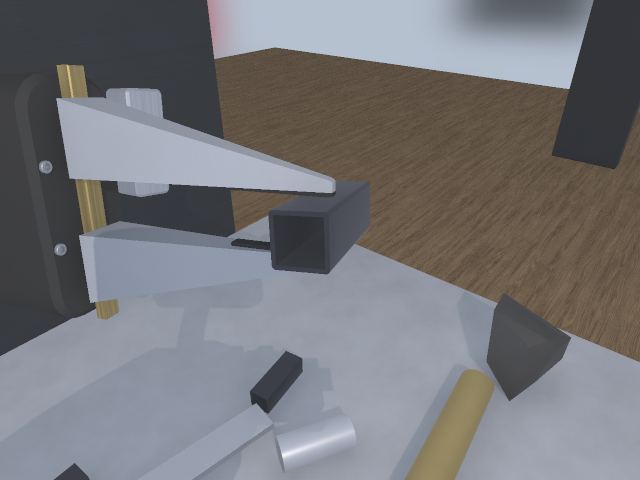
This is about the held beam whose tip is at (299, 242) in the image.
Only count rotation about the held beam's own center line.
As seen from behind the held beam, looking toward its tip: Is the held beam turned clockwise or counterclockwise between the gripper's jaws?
clockwise
